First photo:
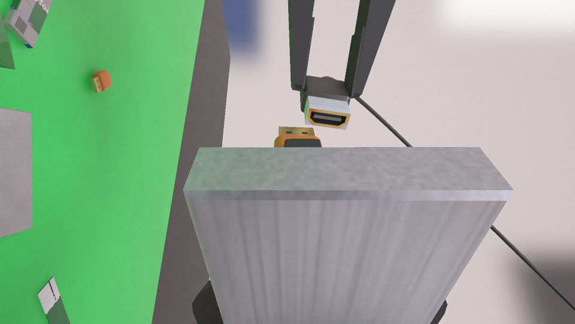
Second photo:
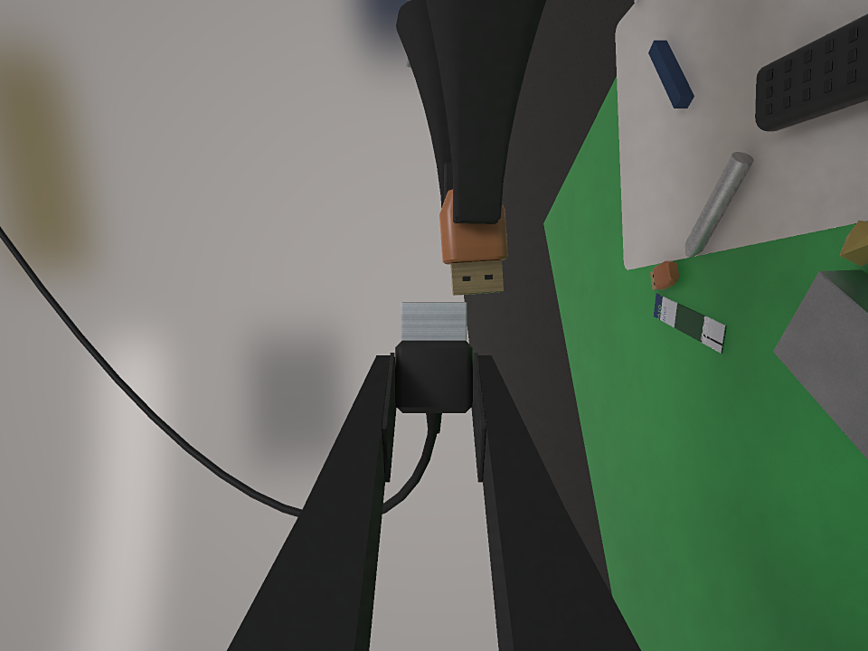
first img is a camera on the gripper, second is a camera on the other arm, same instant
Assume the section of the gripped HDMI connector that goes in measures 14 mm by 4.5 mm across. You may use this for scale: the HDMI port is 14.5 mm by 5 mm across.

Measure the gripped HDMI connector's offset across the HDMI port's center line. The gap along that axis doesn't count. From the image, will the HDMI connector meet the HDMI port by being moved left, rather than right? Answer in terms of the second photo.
Yes
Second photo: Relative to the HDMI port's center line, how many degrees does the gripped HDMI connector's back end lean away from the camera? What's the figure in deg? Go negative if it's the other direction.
0
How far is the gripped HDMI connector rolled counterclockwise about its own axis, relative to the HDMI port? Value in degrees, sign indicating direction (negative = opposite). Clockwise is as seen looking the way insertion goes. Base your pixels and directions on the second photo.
4
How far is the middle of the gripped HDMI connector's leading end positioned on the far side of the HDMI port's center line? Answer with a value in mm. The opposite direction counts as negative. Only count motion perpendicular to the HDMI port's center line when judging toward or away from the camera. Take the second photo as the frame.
6.8
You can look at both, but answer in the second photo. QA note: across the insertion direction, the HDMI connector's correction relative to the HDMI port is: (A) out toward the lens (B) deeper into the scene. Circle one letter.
A
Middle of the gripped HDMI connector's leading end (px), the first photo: (295, 131)
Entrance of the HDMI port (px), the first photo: (327, 119)
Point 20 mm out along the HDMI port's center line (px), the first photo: (332, 148)
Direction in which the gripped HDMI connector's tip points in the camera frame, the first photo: [-0.06, -0.64, 0.77]
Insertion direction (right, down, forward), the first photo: [0.01, -0.63, 0.78]
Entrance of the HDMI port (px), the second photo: (434, 302)
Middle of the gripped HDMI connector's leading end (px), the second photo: (477, 293)
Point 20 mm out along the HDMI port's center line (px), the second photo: (434, 227)
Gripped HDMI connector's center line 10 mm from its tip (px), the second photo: (475, 257)
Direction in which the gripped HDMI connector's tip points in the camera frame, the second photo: [0.07, 1.00, 0.03]
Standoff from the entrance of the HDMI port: 2.5 mm
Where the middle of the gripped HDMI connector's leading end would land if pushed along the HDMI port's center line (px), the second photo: (477, 302)
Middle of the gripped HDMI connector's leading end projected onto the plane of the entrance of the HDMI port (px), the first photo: (295, 128)
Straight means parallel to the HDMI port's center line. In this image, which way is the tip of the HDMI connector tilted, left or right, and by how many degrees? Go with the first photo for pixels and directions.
Left, 4 degrees
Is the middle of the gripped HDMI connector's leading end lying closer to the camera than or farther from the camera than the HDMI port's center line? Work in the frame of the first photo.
Farther
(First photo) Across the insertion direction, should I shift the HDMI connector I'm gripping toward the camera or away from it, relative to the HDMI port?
I should shift it toward the camera.
